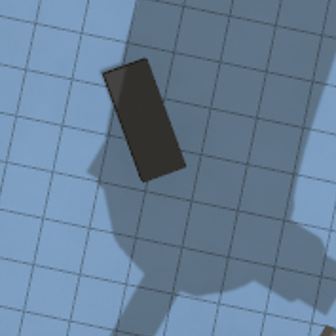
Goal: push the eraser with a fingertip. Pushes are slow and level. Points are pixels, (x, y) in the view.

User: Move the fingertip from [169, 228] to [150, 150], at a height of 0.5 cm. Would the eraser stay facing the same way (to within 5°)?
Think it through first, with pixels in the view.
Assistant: In the view, it goes mostly up.
The center of mass is at [143, 119].
The push's line passes through the center of mass.
Pushing up, through the center of mass, slides it with almost no turn.
Answer: Yes
